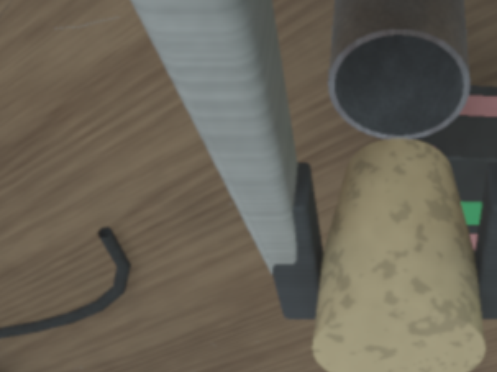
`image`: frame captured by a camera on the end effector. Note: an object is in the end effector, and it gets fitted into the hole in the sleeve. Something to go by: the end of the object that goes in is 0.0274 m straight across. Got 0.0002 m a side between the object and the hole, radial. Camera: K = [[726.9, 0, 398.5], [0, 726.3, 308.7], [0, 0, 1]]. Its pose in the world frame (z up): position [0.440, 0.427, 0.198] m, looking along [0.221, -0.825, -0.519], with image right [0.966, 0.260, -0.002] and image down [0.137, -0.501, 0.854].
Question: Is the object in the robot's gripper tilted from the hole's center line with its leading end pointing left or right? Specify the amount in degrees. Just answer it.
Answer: left, 0.1°
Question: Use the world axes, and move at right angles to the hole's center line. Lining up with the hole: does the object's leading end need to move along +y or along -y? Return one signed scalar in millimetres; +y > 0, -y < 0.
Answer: -0.1
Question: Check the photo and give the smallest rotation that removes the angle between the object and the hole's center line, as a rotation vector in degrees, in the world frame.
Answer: [0, 0, 0]
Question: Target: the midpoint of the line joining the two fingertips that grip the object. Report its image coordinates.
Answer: (399, 298)
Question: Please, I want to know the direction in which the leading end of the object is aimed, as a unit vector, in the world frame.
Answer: [0.00, 0.00, -1.00]
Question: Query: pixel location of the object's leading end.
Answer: (398, 176)
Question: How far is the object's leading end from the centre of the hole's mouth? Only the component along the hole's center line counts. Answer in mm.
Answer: 24.9 mm
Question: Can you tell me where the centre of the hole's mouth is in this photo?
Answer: (399, 89)
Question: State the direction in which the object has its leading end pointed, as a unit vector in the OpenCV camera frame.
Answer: [0.00, -0.85, 0.52]
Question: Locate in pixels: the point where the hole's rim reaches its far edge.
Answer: (399, 135)
